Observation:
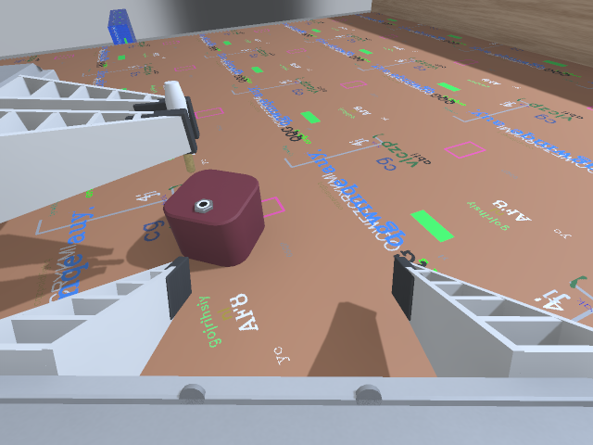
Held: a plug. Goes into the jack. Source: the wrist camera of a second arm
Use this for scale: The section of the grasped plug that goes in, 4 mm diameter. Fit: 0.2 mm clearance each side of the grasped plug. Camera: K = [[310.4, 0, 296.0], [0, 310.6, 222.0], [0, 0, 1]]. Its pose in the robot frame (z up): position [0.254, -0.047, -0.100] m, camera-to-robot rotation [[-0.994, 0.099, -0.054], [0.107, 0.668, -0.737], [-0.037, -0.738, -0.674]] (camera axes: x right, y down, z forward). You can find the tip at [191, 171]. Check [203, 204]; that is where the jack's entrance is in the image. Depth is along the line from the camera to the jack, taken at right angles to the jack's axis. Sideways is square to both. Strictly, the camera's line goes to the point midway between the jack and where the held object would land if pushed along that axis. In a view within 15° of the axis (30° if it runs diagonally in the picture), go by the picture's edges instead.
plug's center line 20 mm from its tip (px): [182, 130]
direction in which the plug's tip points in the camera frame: [0.00, 0.80, 0.60]
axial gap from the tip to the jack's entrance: 20.3 mm
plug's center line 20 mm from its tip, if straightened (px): [179, 132]
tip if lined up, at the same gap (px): [193, 171]
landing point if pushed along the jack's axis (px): [201, 204]
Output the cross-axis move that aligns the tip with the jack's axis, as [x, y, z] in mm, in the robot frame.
[-0.8, 0.0, 0.0]
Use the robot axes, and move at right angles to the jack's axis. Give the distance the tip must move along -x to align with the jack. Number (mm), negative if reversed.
0.8
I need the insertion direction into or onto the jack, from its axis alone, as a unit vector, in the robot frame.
[0.00, 0.00, -1.00]
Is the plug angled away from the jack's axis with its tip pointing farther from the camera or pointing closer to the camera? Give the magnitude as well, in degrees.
4° closer
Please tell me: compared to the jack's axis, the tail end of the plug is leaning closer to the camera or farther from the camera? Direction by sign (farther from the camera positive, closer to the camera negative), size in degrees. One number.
4
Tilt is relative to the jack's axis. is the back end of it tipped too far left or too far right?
right
